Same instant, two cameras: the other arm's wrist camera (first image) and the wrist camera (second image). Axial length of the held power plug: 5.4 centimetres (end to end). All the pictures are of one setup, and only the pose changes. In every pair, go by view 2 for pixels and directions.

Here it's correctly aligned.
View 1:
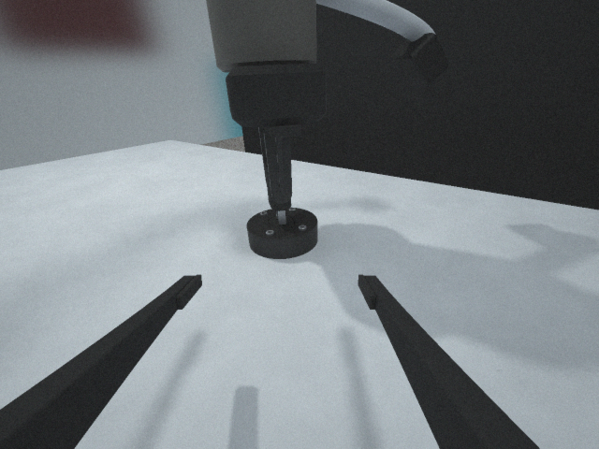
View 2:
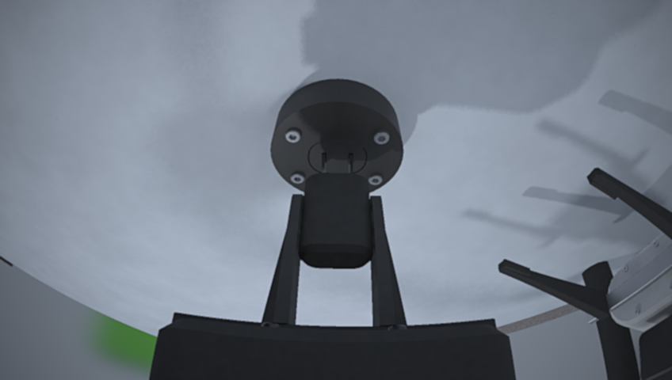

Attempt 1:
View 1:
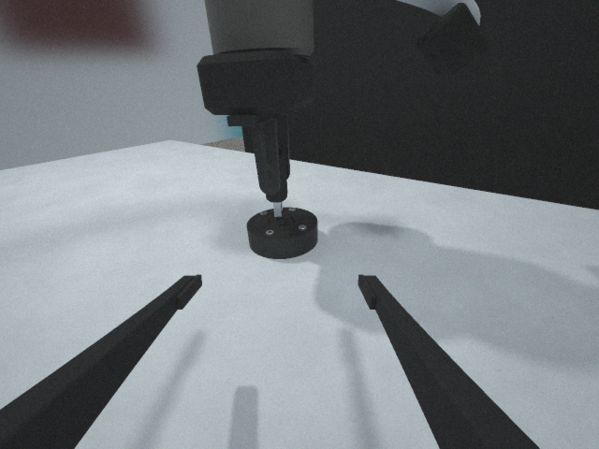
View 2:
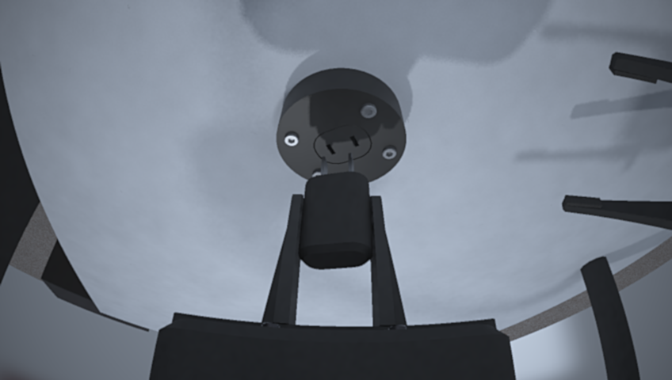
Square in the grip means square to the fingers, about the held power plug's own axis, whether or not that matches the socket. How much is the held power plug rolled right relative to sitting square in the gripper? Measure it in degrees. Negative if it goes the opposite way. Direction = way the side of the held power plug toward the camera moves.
-12.1
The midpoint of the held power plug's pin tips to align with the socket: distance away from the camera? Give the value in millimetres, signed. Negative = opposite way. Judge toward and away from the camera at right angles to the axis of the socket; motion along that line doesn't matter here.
-2.5
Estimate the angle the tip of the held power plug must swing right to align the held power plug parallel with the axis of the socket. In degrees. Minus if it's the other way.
-0.4
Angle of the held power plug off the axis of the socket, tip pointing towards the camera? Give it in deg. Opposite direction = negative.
-0.4
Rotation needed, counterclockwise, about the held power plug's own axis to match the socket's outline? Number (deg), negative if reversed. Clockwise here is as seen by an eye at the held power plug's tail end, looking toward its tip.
14.1
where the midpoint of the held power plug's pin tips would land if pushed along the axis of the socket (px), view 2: (338,149)
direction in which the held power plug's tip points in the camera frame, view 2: [0.02, -0.76, 0.65]

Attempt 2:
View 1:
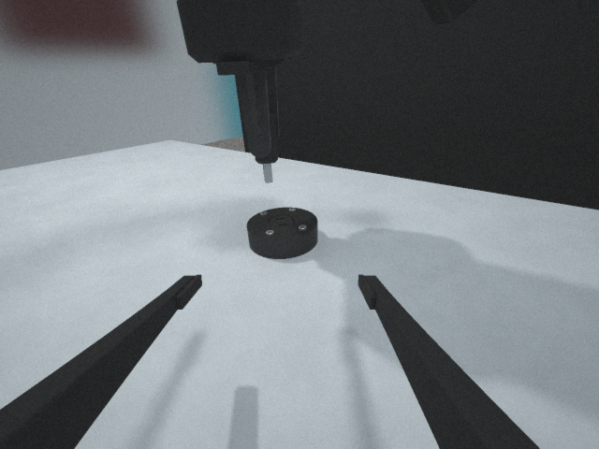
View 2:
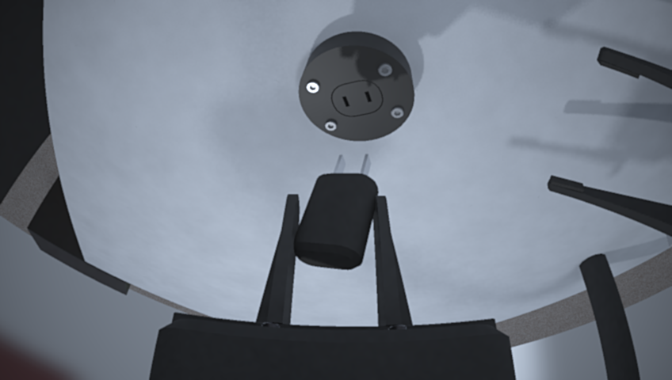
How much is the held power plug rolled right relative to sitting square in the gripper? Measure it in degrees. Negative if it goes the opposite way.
-17.0
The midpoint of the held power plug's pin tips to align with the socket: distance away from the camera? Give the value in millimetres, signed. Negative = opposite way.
-7.4
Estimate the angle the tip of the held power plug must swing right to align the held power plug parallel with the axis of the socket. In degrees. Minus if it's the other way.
-8.2
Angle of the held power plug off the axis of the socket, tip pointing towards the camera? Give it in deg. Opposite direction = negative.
1.7
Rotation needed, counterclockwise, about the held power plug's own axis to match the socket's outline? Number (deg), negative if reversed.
3.4
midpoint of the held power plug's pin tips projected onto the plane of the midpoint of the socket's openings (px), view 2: (359,110)
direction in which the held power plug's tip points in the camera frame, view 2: [0.25, -0.76, 0.60]

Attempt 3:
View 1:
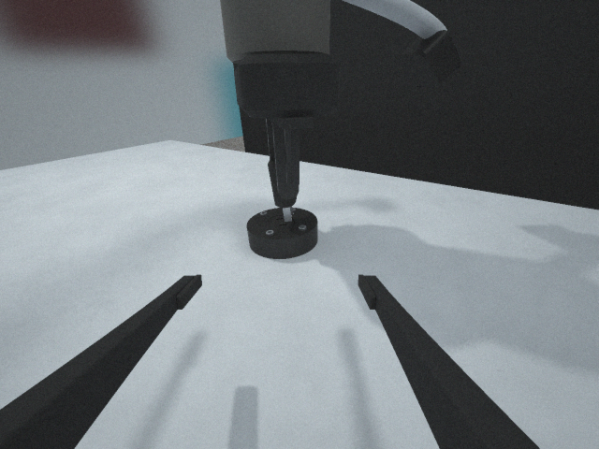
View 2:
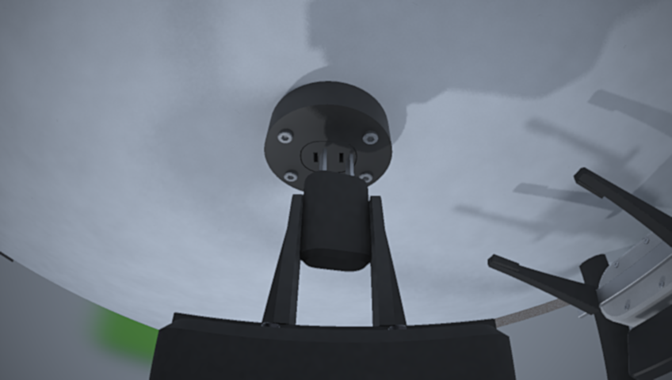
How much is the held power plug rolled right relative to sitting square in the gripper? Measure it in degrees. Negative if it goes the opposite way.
17.7
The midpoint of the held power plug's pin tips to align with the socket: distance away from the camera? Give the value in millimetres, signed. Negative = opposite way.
6.8
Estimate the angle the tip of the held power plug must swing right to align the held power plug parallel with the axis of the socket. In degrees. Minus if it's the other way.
0.7
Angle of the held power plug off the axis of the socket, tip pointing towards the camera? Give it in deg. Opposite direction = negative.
4.8
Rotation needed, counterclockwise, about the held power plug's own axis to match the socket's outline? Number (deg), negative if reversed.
17.6
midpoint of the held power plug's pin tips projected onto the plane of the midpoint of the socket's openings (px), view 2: (336,148)
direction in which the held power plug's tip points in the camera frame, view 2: [0.00, -0.83, 0.56]

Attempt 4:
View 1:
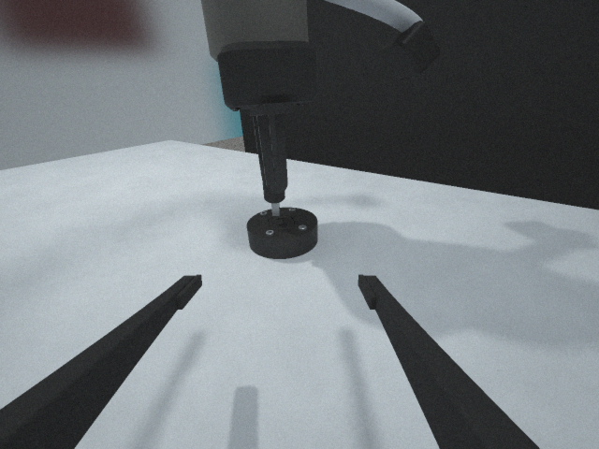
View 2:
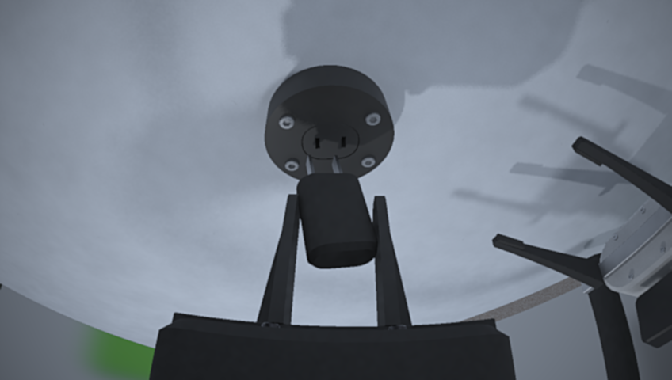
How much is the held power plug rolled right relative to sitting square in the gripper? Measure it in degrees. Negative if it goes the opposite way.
10.8
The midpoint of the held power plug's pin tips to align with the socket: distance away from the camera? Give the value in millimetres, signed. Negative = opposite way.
-3.0
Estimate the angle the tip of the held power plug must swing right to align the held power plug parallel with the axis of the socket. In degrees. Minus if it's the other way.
6.7
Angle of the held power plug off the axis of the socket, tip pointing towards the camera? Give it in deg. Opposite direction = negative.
0.3
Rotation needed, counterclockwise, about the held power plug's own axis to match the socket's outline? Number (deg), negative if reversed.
10.8
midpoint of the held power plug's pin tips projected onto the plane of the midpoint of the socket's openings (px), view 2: (320,148)
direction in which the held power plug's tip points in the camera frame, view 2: [-0.19, -0.75, 0.63]
